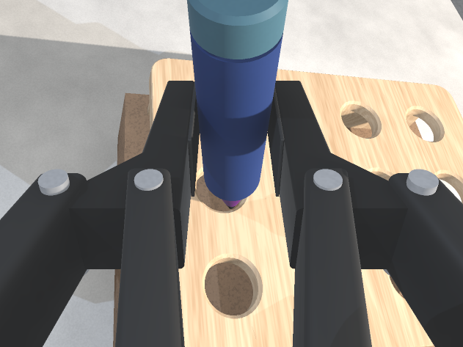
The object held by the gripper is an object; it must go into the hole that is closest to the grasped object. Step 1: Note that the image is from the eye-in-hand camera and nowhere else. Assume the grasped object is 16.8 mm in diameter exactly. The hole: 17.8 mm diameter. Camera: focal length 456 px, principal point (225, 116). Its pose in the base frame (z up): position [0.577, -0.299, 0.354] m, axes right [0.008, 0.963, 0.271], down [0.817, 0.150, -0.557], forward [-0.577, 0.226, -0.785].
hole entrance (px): (221, 186)
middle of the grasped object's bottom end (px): (231, 206)
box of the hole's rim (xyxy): [197, 164, 245, 209]
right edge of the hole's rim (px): (245, 189)
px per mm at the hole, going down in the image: 2.5
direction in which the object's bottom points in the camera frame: [0.00, 0.53, 0.85]
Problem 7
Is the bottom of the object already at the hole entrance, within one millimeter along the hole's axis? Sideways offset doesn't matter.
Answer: yes
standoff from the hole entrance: 0.4 mm
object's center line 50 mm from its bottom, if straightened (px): (284, 130)
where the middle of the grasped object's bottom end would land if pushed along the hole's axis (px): (230, 207)
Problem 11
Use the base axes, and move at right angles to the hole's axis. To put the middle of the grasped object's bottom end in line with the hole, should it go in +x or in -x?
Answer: -x
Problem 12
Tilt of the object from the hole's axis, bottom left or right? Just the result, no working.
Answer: right
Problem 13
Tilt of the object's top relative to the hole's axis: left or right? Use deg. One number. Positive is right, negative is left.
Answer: -16
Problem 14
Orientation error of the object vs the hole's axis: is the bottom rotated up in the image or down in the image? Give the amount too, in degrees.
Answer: up, 4 deg
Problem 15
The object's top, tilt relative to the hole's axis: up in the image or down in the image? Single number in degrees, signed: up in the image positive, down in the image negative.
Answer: -4
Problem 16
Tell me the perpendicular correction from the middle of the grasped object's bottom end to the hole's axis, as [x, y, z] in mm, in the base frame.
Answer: [-7.5, -3.4, 0.0]
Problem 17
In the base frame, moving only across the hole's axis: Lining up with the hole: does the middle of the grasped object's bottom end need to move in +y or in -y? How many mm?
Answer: -y, 3.4 mm
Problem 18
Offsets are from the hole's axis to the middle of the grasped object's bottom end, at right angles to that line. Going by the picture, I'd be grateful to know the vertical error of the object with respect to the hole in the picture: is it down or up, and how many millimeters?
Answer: Down, 7.5 mm
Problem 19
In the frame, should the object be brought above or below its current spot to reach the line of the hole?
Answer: Above
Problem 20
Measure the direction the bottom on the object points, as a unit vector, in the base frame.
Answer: [-0.06, 0.27, -0.96]
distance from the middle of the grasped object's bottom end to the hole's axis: 8.3 mm
